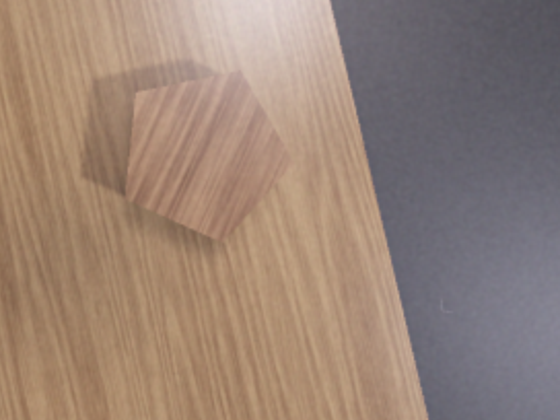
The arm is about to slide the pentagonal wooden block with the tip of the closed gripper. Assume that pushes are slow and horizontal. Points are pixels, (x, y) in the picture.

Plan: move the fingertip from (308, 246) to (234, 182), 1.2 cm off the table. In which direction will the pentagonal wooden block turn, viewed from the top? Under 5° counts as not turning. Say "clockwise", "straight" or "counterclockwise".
straight
